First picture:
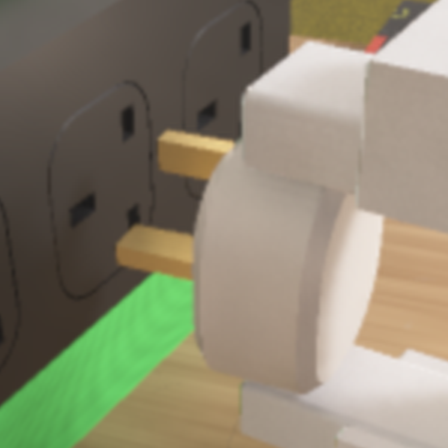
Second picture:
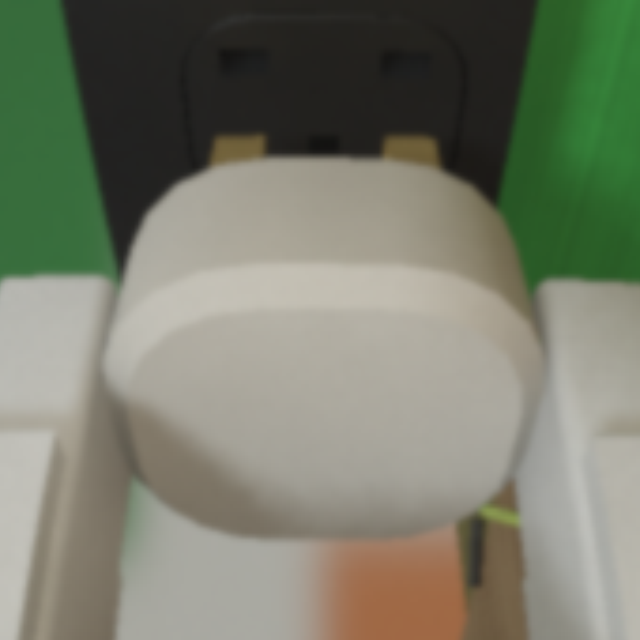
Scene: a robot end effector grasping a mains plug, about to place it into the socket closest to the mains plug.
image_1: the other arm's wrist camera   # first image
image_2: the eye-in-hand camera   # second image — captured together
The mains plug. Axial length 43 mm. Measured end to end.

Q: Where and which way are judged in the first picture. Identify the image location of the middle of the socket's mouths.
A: [104, 193]
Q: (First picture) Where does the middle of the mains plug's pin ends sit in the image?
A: [141, 224]
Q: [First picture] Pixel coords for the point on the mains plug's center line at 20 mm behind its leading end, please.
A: [237, 245]
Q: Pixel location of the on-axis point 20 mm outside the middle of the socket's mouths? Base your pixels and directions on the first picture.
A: [189, 218]
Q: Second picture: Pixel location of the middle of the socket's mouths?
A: [323, 118]
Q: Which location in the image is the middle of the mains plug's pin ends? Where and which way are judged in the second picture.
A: [324, 206]
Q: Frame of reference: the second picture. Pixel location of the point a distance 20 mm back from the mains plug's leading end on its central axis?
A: [324, 299]
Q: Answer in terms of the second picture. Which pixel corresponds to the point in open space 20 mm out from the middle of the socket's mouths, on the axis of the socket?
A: [322, 209]
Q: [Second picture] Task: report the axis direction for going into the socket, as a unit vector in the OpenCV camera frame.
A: [-0.01, -0.83, 0.56]
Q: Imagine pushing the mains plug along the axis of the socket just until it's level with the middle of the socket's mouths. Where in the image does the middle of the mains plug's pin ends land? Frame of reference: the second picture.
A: [325, 149]
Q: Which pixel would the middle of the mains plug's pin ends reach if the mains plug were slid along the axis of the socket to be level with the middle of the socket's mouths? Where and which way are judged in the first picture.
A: [87, 207]
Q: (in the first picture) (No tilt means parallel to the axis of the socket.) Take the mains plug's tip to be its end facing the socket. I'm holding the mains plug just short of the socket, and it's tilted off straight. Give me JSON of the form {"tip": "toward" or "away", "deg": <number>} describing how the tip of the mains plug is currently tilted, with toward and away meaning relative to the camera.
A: {"tip": "toward", "deg": 6}
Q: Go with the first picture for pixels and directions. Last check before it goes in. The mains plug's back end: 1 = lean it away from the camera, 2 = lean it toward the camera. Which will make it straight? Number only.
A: 2
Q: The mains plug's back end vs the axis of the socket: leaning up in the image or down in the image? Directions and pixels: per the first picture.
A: up
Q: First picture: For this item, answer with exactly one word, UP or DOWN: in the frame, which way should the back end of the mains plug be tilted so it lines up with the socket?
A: DOWN
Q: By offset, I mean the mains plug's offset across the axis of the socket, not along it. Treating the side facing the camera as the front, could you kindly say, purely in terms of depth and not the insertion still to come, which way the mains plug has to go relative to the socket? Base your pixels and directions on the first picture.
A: Toward the back
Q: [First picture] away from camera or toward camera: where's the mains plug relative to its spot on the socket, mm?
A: toward camera, 4.6 mm
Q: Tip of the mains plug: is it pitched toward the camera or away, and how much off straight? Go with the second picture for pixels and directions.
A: Away, 7°
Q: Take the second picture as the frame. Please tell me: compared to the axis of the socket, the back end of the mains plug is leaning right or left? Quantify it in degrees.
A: 0°
